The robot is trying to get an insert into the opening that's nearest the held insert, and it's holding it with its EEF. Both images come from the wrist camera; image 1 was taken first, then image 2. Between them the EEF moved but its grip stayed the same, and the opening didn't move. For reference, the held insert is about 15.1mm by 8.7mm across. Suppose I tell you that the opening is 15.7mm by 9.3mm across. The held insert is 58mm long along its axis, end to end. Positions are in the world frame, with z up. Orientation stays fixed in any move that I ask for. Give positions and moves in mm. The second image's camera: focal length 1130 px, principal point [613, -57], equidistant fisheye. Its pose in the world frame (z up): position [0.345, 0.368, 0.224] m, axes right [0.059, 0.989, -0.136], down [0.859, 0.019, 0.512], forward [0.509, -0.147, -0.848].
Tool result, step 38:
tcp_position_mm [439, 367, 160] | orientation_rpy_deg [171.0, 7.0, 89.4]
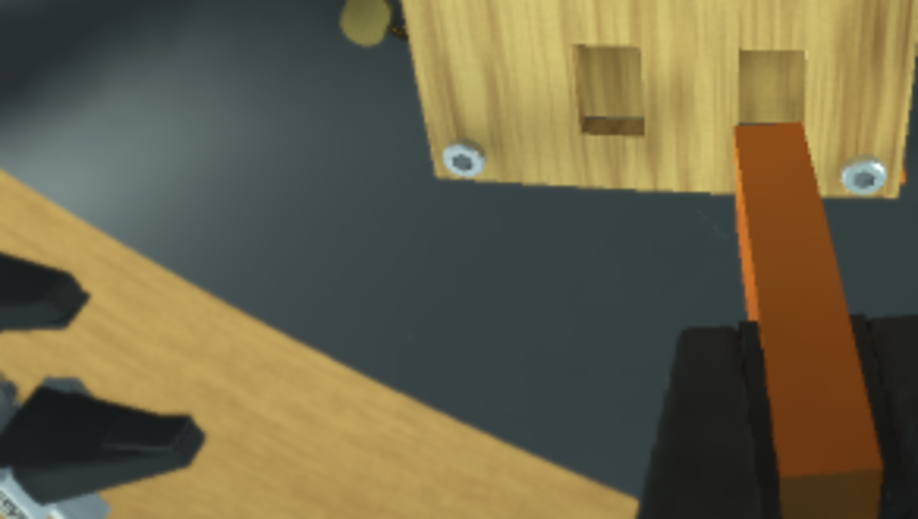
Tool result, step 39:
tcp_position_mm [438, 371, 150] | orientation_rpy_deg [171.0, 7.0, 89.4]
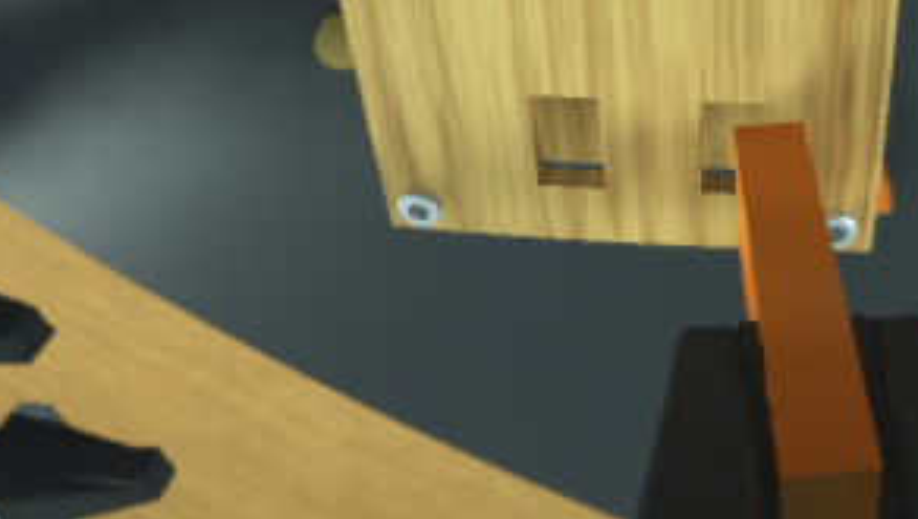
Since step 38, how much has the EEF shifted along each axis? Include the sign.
[-1, 4, -10]
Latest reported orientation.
[171.0, 7.0, 89.4]
